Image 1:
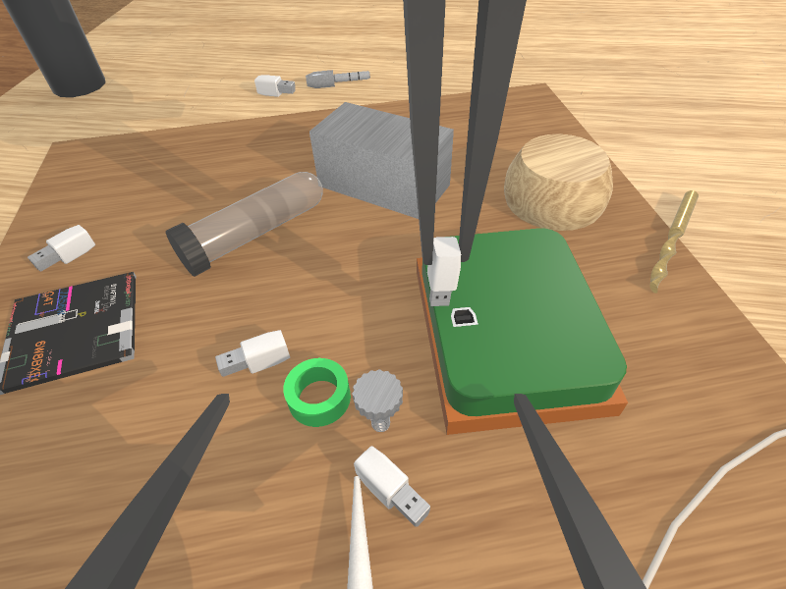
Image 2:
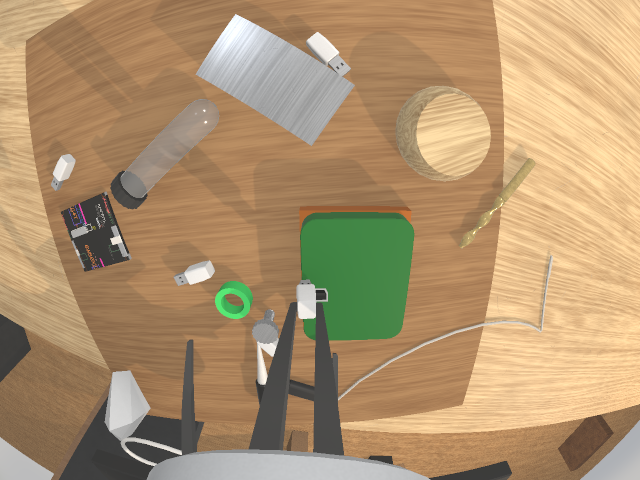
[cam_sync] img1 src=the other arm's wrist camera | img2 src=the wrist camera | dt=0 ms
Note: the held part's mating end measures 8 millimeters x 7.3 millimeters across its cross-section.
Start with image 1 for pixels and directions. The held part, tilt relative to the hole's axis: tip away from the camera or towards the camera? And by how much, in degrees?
Towards, 2.9°
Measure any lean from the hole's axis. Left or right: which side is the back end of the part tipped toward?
Right
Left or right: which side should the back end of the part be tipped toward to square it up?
Left
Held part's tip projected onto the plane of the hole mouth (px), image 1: (438, 303)
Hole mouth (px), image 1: (463, 316)
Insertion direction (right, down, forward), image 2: [0.00, -0.36, 0.93]
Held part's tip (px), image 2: (305, 284)
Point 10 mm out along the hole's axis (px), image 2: (320, 303)
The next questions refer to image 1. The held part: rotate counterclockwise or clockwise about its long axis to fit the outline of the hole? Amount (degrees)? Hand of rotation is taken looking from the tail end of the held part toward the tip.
Counterclockwise, 0.4°
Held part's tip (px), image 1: (438, 300)
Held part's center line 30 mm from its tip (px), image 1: (446, 248)
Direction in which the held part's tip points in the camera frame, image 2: [-0.07, -0.32, 0.94]
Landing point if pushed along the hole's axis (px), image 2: (305, 283)
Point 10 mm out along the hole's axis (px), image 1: (465, 301)
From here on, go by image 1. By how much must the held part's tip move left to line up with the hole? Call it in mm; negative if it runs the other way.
-11.3
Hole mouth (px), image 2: (320, 294)
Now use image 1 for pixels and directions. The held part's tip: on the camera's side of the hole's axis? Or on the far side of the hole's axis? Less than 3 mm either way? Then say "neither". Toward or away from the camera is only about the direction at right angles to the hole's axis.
Far side
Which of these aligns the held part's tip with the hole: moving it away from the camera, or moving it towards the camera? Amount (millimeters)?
Towards, 6.3 mm
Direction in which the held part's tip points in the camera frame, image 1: [-0.04, 0.69, 0.72]
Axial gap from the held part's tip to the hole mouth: 2.0 mm
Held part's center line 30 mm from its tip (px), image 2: (306, 309)
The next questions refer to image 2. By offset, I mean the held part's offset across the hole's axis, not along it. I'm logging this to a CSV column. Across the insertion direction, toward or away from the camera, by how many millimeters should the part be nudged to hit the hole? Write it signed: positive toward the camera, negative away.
-8.4
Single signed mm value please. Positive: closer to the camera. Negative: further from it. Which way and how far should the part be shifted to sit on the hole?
-8.4
